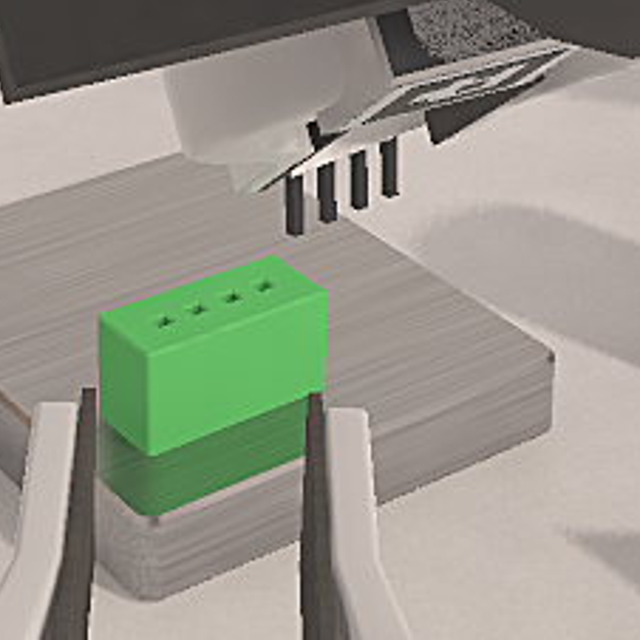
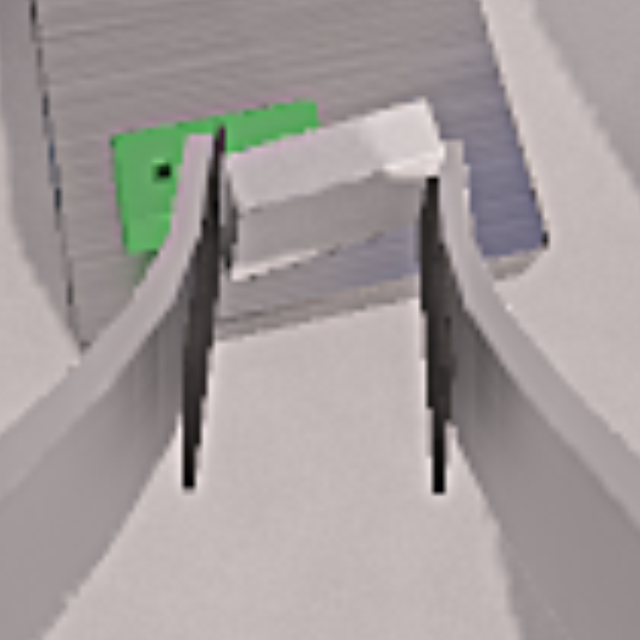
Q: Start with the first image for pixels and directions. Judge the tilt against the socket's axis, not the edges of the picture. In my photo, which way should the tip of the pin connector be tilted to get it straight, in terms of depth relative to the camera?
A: Away from the camera
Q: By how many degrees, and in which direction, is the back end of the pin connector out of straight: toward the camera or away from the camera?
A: 3°, away from the camera
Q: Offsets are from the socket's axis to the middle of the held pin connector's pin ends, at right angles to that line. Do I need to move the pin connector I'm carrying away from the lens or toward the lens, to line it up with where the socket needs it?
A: I need to move it away from the lens.
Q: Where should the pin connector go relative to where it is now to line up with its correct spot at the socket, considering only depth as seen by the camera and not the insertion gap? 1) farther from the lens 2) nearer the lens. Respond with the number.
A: 1
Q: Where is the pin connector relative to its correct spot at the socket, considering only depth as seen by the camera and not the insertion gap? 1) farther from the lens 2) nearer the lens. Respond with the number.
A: 2
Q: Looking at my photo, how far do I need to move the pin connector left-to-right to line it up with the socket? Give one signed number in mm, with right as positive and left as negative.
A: -15.7 mm
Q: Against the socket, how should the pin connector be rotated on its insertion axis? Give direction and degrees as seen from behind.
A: Clockwise 6°
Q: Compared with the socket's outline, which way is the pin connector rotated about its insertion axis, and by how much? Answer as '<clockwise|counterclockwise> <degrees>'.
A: counterclockwise 6
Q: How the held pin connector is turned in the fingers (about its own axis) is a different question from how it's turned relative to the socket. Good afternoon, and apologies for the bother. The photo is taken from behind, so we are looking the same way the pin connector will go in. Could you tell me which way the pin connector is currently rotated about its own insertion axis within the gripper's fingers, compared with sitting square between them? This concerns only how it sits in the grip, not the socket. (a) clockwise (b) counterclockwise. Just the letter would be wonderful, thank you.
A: b
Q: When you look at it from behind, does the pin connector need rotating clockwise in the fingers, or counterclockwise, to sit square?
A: clockwise
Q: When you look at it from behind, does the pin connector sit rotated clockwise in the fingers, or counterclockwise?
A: counterclockwise
